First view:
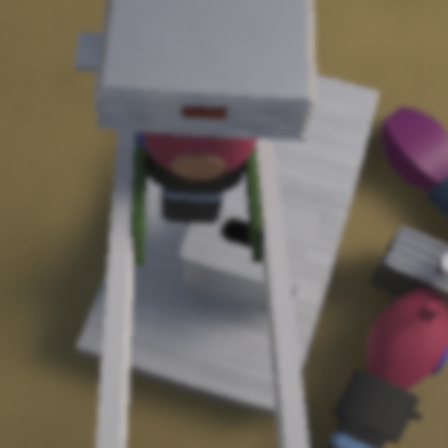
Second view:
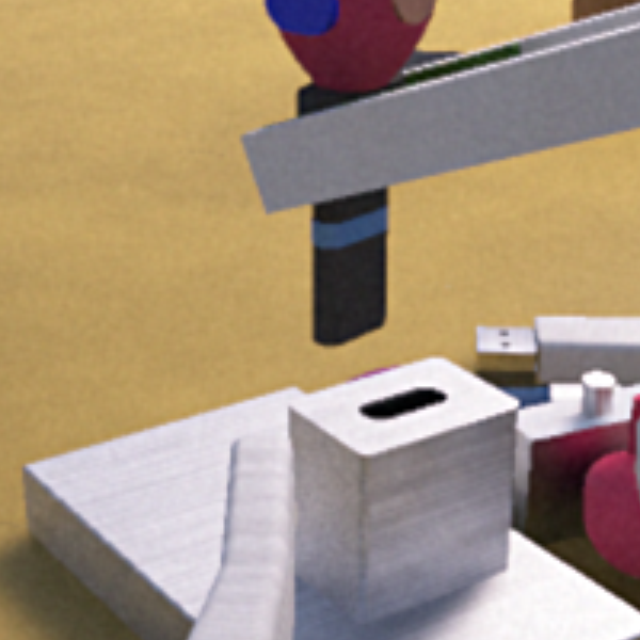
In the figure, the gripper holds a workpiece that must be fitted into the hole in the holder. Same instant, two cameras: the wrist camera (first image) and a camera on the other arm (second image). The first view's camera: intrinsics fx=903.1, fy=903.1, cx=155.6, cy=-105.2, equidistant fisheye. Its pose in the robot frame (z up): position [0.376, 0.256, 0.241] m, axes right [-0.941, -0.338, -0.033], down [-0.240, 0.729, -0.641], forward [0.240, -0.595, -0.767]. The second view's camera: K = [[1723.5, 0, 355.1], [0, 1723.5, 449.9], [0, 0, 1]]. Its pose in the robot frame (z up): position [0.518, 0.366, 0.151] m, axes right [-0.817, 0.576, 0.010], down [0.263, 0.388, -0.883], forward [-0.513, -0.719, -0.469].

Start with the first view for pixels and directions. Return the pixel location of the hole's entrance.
(250, 235)

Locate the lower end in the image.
(190, 213)

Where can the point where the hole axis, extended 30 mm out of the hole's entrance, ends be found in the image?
(259, 188)

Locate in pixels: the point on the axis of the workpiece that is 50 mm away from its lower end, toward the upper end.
(202, 104)

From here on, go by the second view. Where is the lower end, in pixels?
(349, 332)

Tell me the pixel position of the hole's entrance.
(403, 403)

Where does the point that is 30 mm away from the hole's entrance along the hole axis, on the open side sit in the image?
(408, 205)

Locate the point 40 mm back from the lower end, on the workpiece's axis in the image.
(352, 30)

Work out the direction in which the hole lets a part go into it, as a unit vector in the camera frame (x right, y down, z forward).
[-0.01, 0.88, 0.47]

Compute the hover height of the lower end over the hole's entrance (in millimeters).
16.1 mm

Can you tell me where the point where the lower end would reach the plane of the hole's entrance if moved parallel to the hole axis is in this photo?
(348, 439)

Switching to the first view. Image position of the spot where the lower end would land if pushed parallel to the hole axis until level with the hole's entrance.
(190, 237)

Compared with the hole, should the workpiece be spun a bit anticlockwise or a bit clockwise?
clockwise

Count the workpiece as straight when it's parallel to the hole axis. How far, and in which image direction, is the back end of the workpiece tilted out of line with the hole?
2° to the right

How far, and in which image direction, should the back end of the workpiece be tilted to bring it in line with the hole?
2° to the left

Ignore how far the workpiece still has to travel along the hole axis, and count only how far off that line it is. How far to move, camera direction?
1.8 mm away from the camera.

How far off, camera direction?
1.8 mm too close to the camera.

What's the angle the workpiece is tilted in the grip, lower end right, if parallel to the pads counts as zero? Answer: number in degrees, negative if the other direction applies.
-3

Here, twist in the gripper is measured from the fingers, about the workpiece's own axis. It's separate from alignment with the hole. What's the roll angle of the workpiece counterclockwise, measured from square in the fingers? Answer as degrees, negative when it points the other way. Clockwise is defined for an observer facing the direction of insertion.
-5

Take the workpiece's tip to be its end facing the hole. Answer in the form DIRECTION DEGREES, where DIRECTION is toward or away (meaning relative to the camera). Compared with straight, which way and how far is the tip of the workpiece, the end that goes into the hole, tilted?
toward 2

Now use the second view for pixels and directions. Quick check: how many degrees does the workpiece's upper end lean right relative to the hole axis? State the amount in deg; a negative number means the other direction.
0
